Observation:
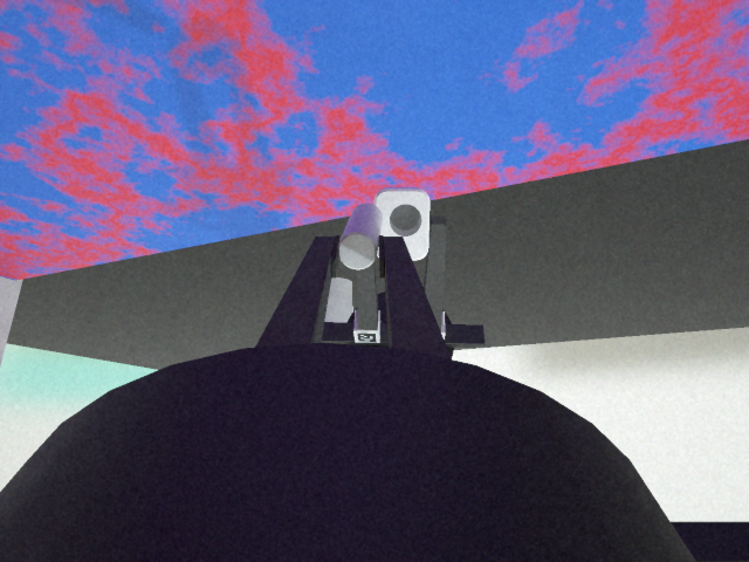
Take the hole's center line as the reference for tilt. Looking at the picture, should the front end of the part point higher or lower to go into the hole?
lower
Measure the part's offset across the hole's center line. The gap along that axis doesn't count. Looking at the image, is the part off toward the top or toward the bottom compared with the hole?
It's off toward the top of the image.
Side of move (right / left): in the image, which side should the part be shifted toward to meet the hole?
Right
